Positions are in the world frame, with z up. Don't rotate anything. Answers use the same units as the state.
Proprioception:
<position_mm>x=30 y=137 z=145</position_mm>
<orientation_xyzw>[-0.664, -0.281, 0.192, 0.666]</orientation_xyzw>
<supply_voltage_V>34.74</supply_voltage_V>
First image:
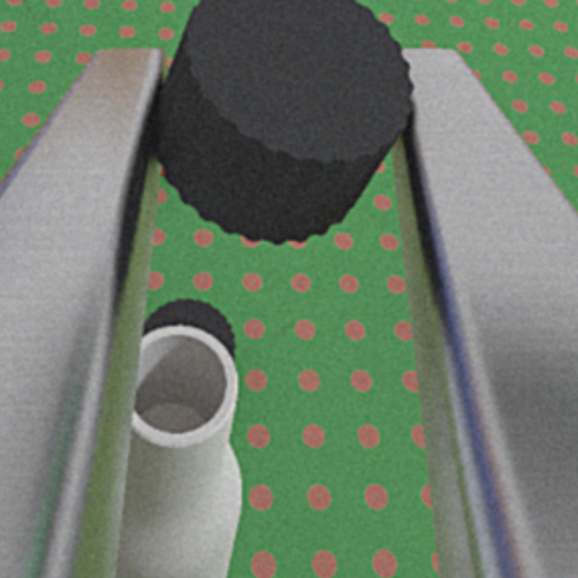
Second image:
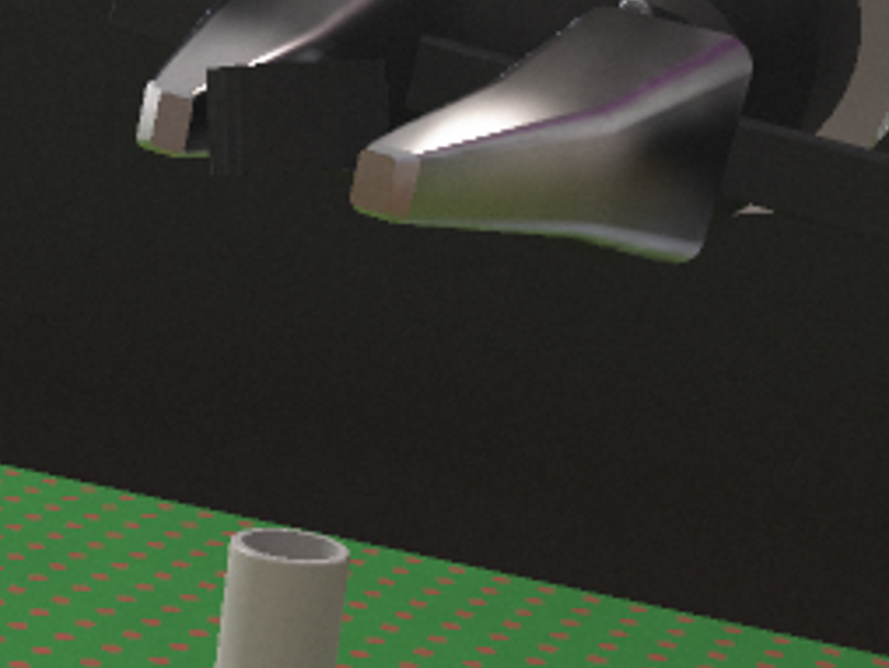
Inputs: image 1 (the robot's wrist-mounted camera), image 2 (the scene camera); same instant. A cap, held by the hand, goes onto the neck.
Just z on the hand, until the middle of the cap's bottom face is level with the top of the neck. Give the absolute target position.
x=30 y=137 z=100
